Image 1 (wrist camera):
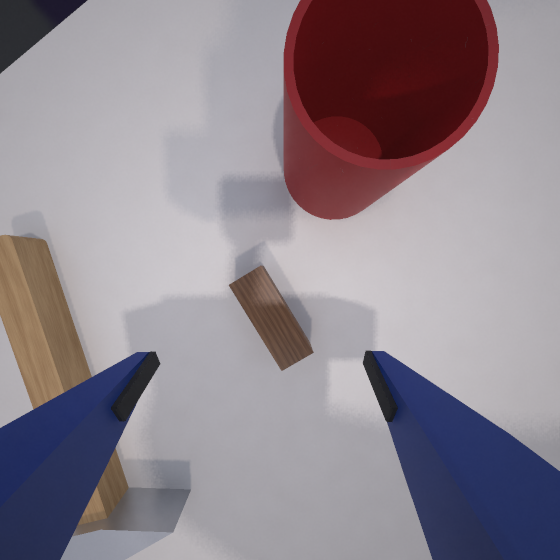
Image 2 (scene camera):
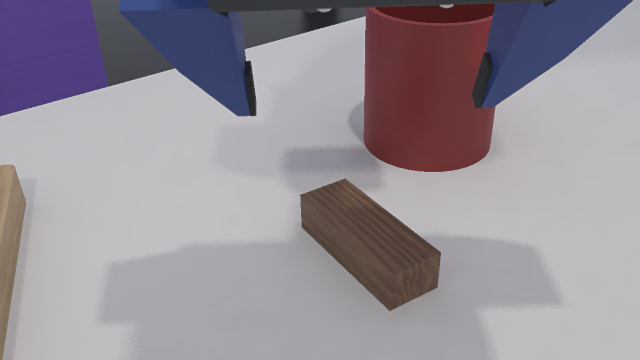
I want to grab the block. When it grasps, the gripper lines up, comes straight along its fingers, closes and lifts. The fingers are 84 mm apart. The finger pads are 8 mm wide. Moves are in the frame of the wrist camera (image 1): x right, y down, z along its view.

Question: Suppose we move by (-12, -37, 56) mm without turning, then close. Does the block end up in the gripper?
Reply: No
